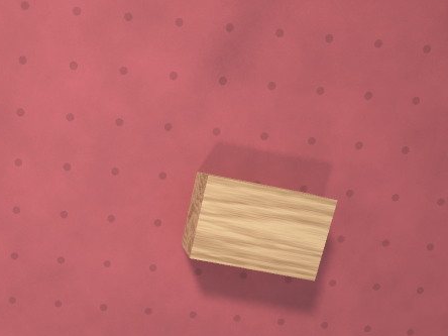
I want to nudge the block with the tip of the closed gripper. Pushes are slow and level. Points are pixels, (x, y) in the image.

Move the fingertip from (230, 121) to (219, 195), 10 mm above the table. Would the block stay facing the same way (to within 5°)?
No.

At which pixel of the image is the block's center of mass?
(253, 223)

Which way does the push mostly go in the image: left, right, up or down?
down
